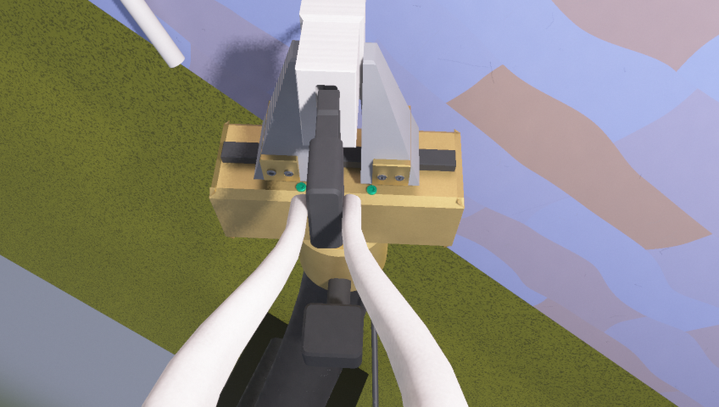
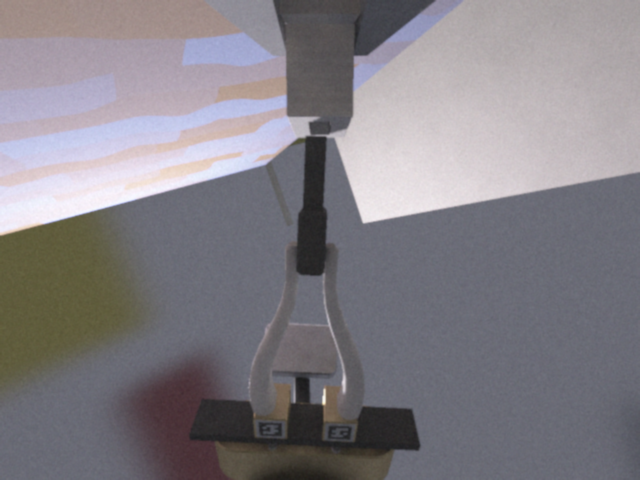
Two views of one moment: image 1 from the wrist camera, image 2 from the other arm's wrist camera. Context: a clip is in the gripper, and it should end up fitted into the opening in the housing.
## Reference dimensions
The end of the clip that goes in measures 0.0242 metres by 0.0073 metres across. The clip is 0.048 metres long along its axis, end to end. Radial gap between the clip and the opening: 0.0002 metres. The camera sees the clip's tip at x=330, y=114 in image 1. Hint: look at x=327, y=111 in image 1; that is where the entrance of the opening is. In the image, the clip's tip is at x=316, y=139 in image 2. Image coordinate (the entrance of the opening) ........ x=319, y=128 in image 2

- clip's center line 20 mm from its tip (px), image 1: x=328, y=155
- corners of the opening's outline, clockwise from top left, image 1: x=314, y=84, x=337, y=85, x=338, y=135, x=318, y=135
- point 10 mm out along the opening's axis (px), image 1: x=325, y=131
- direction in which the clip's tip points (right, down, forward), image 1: [0.00, -0.76, 0.65]
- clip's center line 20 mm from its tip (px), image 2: x=314, y=194
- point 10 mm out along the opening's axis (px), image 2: x=319, y=157
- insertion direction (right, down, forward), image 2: [0.00, -0.99, -0.13]
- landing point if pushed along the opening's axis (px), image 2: x=316, y=129
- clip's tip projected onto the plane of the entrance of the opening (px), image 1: x=330, y=107
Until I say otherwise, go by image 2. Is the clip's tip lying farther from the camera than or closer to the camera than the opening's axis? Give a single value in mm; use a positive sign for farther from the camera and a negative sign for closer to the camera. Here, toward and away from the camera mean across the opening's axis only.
+1.9
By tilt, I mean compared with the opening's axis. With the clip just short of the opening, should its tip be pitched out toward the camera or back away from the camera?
Back away from the camera
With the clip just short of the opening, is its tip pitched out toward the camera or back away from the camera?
Out toward the camera
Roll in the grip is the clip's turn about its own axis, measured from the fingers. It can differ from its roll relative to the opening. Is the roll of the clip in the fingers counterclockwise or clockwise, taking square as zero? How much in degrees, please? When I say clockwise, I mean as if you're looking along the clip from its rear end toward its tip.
0°
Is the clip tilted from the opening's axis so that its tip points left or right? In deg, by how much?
3° right
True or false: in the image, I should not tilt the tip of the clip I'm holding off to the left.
False
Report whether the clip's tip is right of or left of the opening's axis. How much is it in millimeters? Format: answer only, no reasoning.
1.2 mm left
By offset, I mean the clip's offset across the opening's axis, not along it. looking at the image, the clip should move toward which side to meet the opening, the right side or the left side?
the right side
